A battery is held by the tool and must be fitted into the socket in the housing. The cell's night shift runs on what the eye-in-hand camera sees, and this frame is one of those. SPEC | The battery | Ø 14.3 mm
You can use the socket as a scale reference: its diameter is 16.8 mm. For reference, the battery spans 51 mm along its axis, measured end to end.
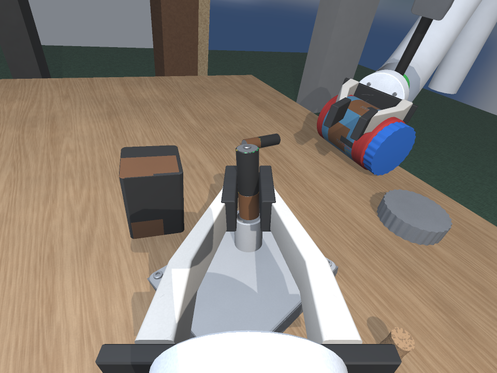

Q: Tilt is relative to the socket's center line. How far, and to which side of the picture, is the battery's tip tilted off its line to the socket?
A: 2° to the right
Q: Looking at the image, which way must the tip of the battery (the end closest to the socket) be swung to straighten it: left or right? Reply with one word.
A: left
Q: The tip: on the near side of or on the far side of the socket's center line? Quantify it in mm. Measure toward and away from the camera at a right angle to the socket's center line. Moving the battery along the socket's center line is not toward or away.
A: Near side, 1 mm
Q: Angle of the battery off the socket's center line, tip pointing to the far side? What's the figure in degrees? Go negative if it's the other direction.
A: 1
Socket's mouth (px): (248, 215)
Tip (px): (249, 214)
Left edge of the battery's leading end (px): (239, 214)
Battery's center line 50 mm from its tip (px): (247, 147)
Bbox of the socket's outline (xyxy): [236, 209, 260, 222]
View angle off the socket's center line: 55°
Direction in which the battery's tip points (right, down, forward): [0.03, 0.86, 0.51]
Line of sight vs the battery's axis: 54°
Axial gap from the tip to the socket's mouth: 2 mm
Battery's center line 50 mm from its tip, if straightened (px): (249, 147)
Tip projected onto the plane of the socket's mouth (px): (249, 216)
